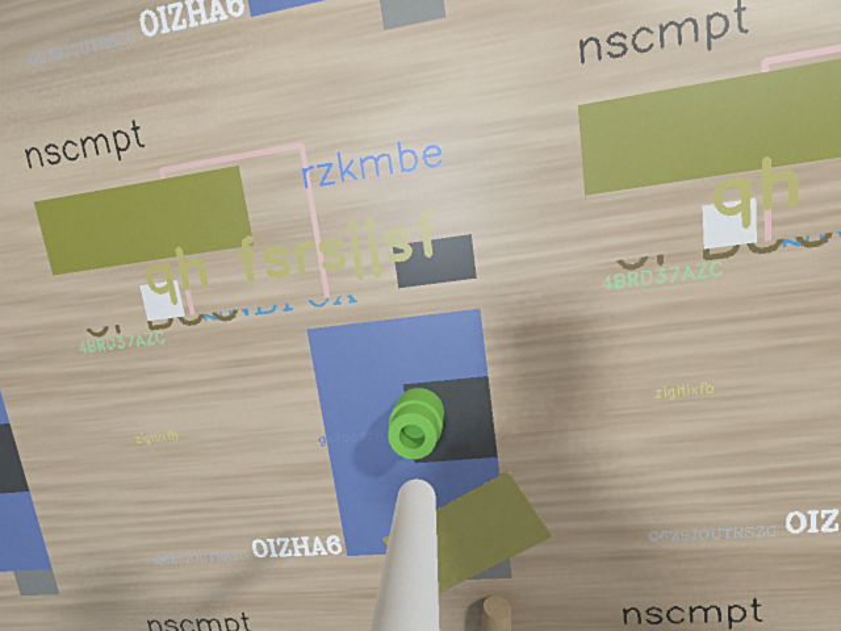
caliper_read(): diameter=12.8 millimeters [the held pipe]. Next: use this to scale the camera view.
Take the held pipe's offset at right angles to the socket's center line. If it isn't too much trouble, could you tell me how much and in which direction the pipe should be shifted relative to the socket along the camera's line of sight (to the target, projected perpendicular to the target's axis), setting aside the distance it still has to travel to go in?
15 mm away from the camera
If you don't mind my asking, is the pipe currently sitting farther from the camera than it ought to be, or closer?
closer
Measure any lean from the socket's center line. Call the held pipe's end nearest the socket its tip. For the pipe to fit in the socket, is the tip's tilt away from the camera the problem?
Yes
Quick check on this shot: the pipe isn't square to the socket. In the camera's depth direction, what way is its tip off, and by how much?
Away from the camera, 12°
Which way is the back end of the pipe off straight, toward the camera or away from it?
Toward the camera, by 12°.
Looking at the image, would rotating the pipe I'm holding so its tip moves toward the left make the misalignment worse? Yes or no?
Yes
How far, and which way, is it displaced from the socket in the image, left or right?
8 mm right
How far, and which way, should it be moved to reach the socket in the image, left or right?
8 mm left
